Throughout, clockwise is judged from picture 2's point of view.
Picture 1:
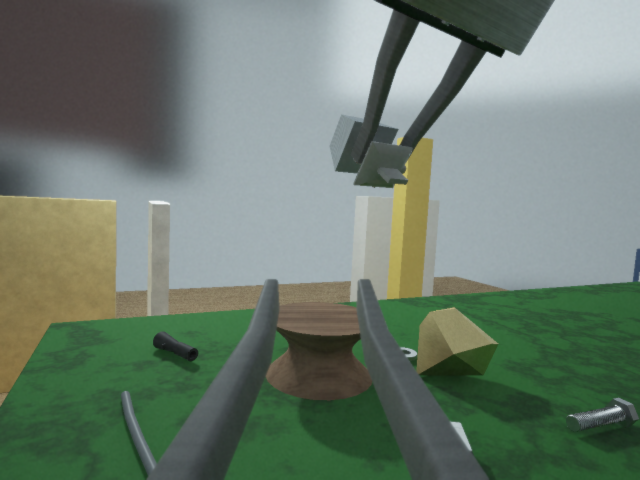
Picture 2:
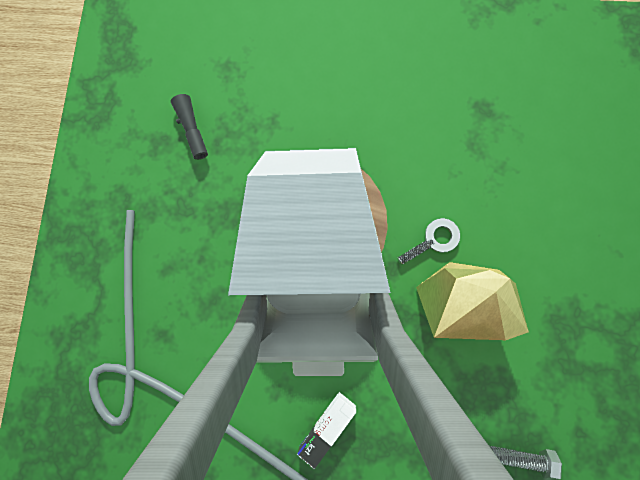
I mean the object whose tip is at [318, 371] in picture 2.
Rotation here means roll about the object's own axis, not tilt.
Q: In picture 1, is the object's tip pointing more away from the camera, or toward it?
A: toward
